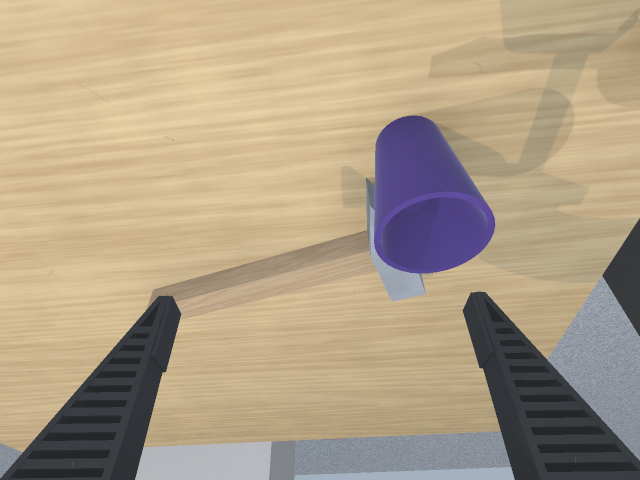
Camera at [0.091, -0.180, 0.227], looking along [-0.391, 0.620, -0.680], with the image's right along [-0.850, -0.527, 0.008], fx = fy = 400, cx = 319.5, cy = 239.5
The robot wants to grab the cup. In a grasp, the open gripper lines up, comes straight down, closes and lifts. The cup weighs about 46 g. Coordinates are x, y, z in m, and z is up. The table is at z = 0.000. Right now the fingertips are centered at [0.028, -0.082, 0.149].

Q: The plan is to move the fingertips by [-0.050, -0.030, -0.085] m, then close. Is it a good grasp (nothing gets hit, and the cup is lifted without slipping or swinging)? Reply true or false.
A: false

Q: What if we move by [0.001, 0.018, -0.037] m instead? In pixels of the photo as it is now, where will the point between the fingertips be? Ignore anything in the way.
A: [297, 250]

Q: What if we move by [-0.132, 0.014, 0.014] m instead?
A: [542, 422]

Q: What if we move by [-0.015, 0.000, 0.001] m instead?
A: [357, 317]

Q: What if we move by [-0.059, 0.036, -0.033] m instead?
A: [379, 315]

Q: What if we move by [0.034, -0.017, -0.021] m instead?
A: [259, 194]

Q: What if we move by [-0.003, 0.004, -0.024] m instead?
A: [320, 259]

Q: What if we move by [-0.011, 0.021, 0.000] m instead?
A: [317, 337]

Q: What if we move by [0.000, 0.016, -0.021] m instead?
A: [300, 278]
